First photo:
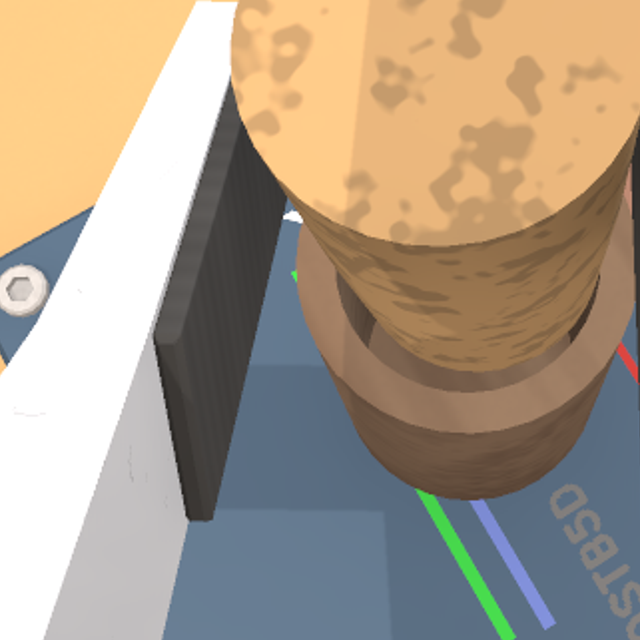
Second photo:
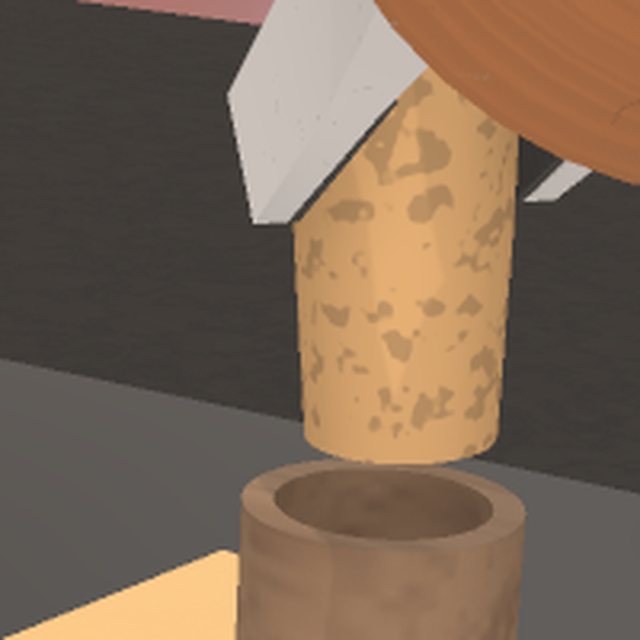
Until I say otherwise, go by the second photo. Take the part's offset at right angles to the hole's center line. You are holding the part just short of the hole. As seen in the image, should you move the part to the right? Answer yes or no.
No
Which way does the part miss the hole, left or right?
right
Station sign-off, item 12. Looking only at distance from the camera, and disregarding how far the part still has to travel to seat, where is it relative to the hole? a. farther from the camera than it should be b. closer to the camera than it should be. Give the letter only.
b
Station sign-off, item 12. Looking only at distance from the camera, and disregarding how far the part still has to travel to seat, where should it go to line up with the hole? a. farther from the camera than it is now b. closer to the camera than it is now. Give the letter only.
a
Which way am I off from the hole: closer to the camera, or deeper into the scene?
Closer to the camera.
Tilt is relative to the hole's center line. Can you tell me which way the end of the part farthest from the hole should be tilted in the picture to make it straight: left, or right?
Right
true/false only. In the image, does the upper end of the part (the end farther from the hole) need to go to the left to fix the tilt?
false
